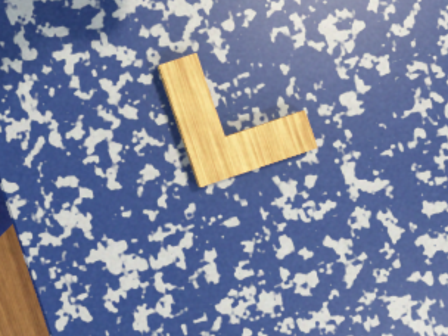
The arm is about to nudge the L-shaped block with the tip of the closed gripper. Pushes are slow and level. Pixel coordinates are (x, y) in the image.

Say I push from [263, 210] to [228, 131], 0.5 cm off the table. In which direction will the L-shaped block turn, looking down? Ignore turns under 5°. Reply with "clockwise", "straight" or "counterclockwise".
straight
